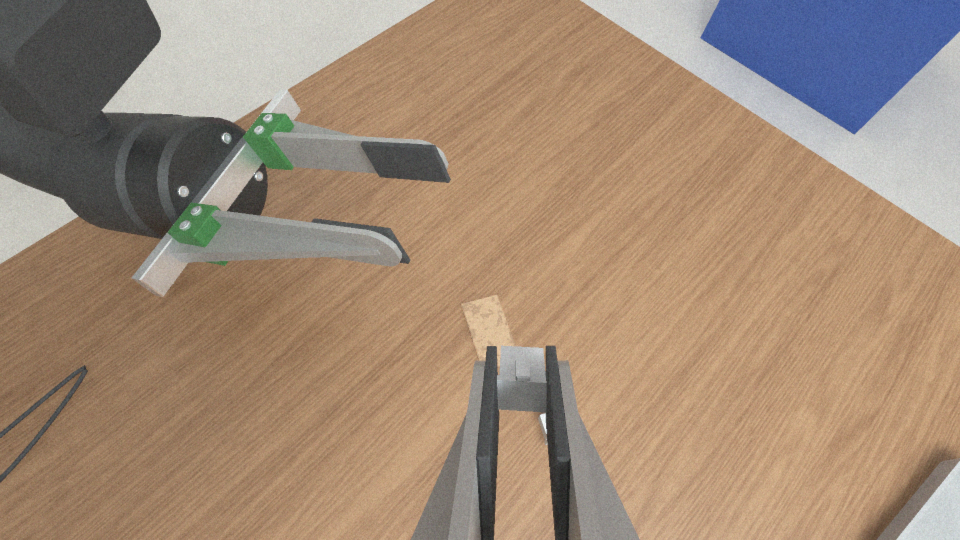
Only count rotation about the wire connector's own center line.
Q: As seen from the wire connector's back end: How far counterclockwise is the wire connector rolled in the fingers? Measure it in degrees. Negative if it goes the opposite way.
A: -4
